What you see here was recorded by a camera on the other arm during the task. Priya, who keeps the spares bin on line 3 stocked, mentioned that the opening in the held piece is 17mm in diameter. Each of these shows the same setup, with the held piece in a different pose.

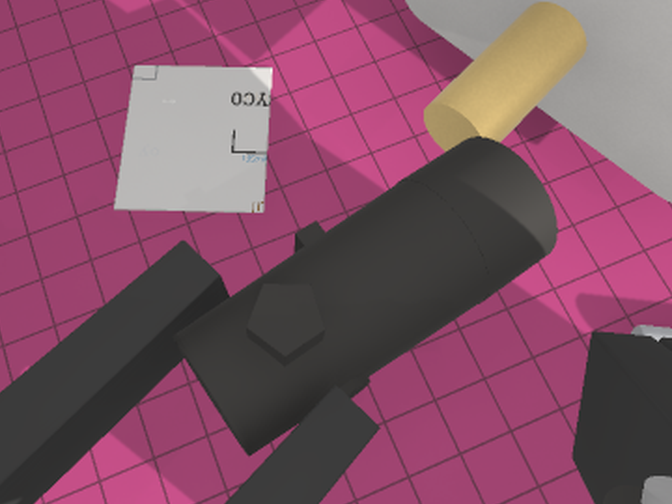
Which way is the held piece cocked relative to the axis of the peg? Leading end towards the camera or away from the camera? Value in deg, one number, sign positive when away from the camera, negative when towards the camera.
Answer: +3
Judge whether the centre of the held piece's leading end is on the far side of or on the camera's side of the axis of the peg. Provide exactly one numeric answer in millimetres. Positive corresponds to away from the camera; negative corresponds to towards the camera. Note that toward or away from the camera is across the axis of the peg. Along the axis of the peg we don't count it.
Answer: -2.8
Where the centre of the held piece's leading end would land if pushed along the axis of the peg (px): x=517, y=183
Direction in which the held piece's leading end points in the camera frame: [0.81, -0.52, 0.27]

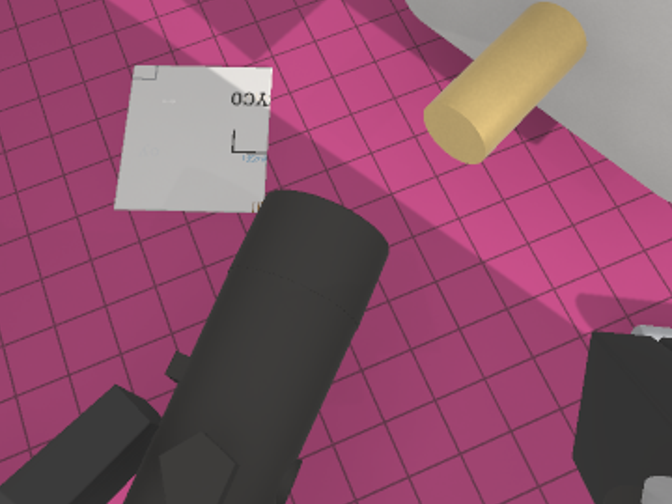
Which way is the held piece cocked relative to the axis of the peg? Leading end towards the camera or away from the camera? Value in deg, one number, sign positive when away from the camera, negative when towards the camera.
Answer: +5
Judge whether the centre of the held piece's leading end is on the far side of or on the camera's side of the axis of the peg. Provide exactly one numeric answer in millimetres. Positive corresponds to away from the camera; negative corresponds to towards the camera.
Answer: +6.4
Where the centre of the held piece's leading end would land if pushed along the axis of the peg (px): x=425, y=128
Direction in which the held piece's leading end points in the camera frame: [0.40, -0.86, 0.31]
